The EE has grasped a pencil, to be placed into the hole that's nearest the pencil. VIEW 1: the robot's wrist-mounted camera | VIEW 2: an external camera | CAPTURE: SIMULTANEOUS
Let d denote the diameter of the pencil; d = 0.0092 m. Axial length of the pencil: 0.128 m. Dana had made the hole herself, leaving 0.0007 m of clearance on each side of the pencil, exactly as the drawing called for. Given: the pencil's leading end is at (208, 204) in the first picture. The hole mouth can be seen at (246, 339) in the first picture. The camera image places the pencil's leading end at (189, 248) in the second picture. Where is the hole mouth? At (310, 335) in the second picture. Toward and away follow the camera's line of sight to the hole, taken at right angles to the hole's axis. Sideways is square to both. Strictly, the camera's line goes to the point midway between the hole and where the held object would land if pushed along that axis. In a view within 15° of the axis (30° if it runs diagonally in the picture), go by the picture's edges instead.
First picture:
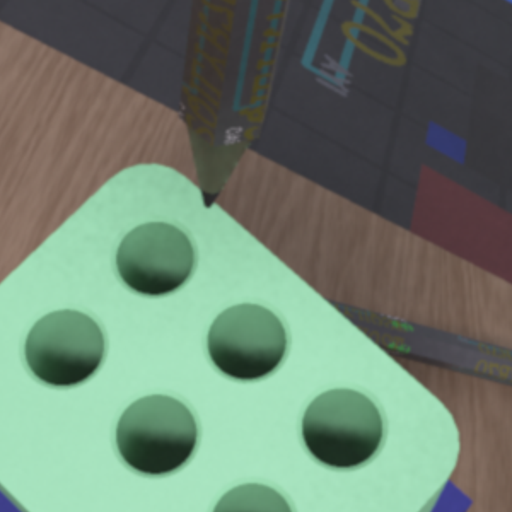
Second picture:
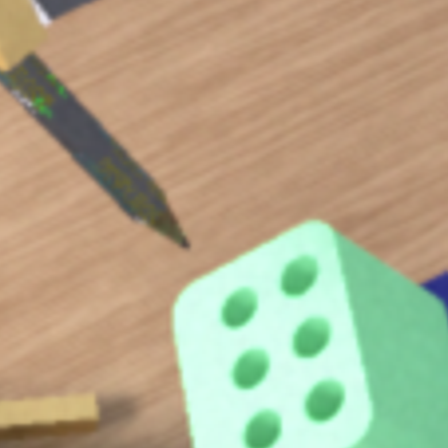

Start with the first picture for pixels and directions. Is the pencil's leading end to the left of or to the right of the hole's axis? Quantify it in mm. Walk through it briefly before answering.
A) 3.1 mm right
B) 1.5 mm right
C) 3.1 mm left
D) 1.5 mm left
Leading end at (208, 204), hole at (246, 339)
Gap along the axis ≈ 42.7 mm
Pushed straight in, it lands at (221, 319)
Its miss has a component of 23.5 px to the left
Scale that way ≈ 7.56 px/mm
Offset = 23.5 / 7.56 = 3.1 mm
Answer: C

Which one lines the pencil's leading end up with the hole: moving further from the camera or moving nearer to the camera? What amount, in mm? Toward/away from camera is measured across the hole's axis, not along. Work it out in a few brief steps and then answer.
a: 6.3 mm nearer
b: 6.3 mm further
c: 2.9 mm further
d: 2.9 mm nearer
The first picture: leading end at (208, 204), hole at (246, 339)
The second picture: leading end at (189, 248), hole at (310, 335)
Let g be the gap along the axis, d the offset away from the first picture's camera, and s the offset to the right in the first picture
s ≈ -3.1 mm
In the first picture it looks 14.7 mm out along the axis: 0.28 g + 0.96 d + 0.03 s = 14.7
In the second picture it looks 31.8 mm out along the axis: 0.68 g + 0.13 d - 0.72 s = 31.8
Solving: g = 42.9 mm, d = 2.9 mm
Answer: d

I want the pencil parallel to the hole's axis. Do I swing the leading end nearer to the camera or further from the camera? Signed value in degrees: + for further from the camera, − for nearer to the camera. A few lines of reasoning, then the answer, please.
If it were straight, the pencil would be seen about 21° from end-on
It's seen about 30° from end-on
Its rear end leans 30 - 21 = 9° further from the camera, so its leading end points nearer to the camera
Answer: 9
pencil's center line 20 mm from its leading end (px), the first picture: (225, 100)
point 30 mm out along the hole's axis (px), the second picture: (229, 286)
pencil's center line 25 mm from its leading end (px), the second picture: (135, 192)
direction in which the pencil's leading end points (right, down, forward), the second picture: [0.58, 0.50, 0.65]
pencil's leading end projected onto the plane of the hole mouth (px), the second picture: (305, 320)
